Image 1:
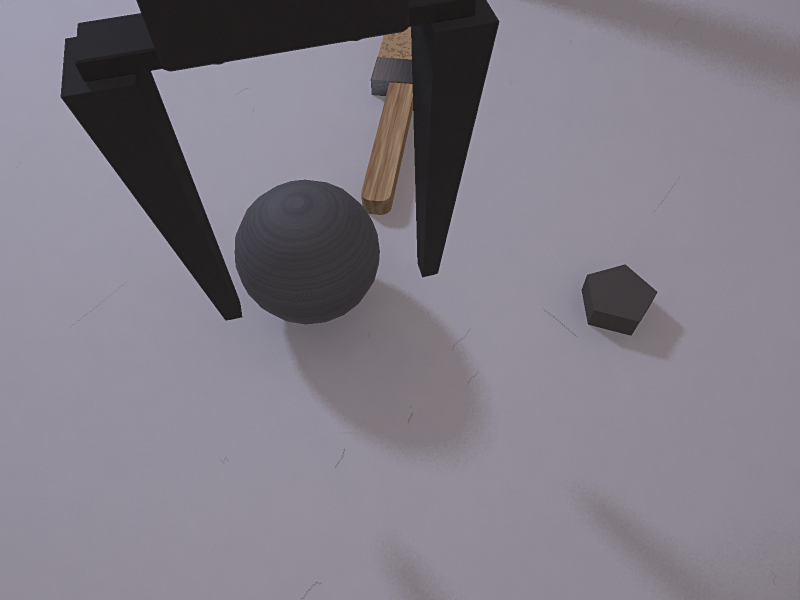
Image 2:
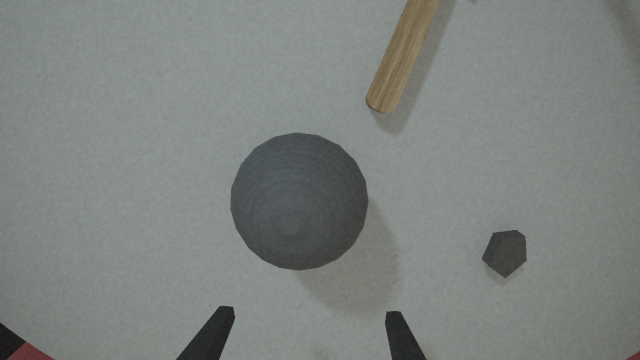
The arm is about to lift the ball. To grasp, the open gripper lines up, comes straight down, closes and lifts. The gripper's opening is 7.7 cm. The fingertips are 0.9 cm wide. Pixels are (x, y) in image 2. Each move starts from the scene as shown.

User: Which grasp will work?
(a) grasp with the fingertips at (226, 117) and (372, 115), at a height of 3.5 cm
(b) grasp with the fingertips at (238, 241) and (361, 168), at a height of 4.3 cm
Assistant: (b)

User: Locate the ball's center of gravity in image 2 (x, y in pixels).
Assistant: (299, 201)
